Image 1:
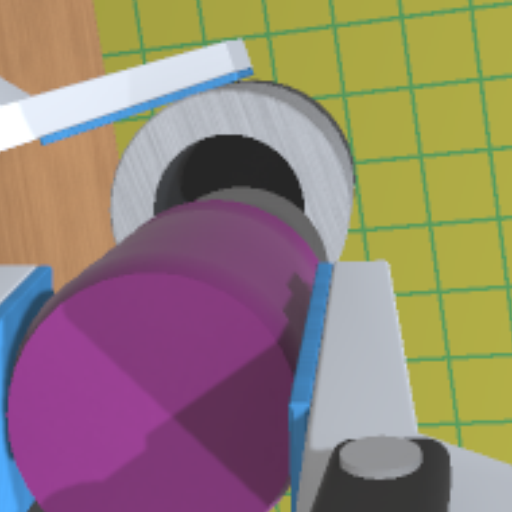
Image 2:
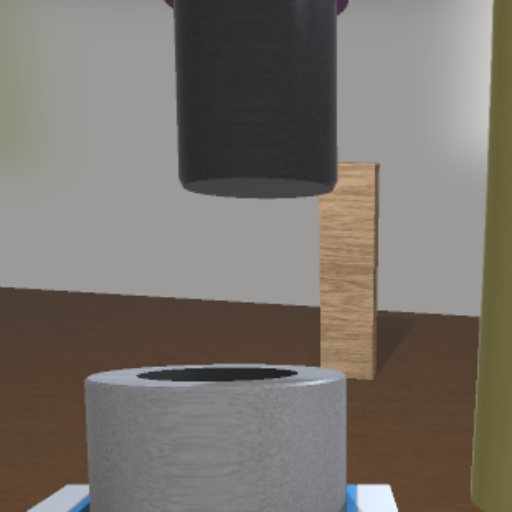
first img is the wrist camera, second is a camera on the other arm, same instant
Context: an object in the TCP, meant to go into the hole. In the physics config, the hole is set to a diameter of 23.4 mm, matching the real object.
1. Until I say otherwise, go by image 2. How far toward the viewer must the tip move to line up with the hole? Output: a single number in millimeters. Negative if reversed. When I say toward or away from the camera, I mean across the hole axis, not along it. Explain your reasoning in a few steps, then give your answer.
Tip at (259, 189), hole at (218, 373)
Gap along the axis ≈ 26.8 mm
Pushed straight in, it lands at (262, 371)
Its miss has a component of 1.4 px away from the viewer
Scale that way ≈ 0.58 px/mm
Offset = 1.4 / 0.58 = 2.4 mm
Answer: 2.4
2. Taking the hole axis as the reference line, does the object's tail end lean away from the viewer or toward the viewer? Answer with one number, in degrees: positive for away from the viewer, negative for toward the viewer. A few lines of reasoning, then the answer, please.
If it were straight, the object would be seen about 98° from end-on
It's seen about 98° from end-on
Its tail end leans 98 - 98 = 0°
Answer: 0
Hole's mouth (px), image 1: (229, 209)
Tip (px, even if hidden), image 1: (243, 271)
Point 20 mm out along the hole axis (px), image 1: (211, 229)
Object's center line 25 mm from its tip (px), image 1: (217, 313)
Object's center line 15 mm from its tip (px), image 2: (257, 82)
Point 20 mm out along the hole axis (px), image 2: (215, 234)
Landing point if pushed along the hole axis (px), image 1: (262, 238)
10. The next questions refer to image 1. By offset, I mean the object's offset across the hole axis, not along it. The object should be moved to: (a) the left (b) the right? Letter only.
a
